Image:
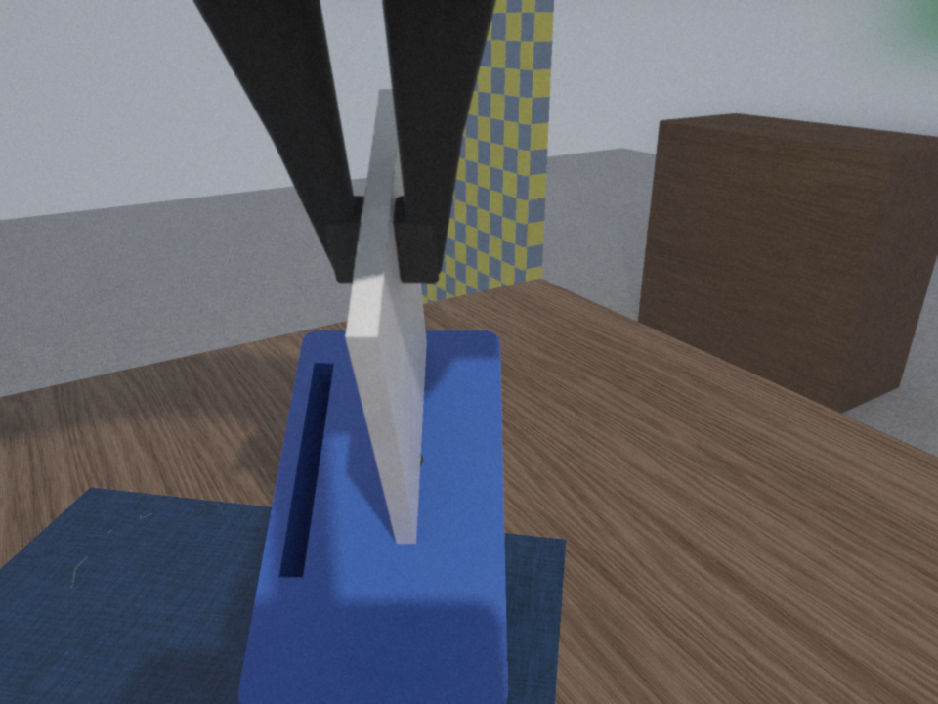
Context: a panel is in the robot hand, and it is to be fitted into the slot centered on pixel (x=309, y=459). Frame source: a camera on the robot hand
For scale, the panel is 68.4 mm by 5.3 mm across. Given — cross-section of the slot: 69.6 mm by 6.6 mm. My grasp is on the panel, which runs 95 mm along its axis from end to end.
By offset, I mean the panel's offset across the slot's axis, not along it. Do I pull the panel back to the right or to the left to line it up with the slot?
left

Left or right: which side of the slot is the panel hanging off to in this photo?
right
